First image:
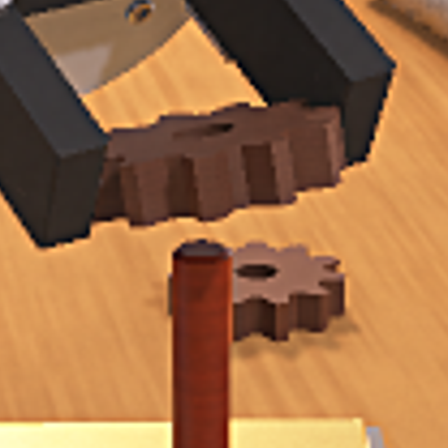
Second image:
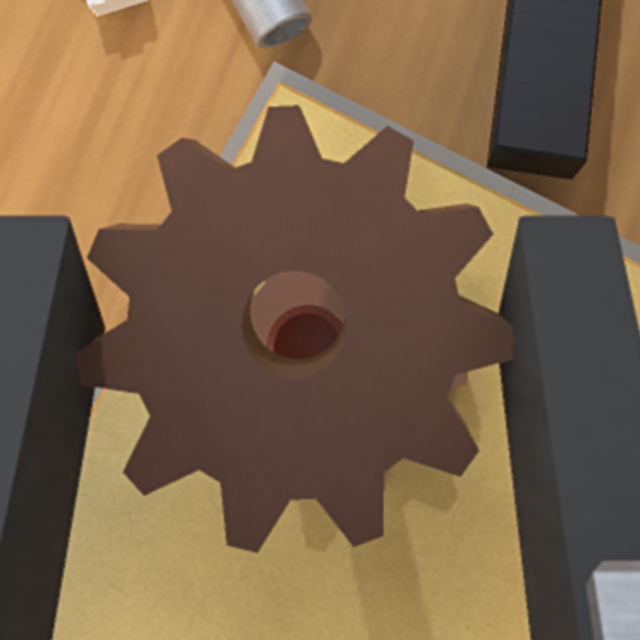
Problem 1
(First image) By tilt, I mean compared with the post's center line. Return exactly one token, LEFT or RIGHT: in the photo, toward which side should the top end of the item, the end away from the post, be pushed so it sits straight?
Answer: RIGHT
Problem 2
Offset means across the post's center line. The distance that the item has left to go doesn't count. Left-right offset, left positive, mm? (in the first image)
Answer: -2 mm
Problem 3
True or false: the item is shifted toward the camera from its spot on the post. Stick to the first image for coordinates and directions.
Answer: True
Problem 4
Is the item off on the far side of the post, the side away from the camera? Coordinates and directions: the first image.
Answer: No
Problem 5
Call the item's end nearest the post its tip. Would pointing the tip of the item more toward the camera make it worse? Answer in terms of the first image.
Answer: Yes
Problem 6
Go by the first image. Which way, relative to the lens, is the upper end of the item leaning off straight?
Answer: Away from the lens
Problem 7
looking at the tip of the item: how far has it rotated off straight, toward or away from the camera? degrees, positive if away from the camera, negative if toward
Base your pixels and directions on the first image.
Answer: -8°
